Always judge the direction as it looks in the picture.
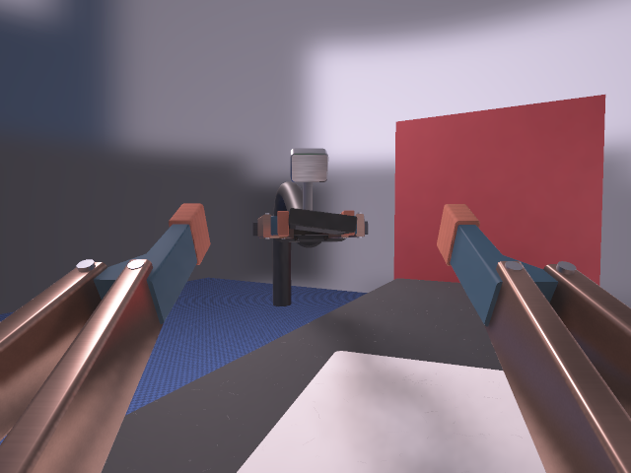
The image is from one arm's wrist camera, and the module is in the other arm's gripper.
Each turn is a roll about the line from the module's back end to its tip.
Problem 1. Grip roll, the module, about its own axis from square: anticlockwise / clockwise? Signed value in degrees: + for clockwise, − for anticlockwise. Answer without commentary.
+8
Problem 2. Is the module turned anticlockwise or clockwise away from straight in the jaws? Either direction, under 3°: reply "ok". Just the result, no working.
clockwise
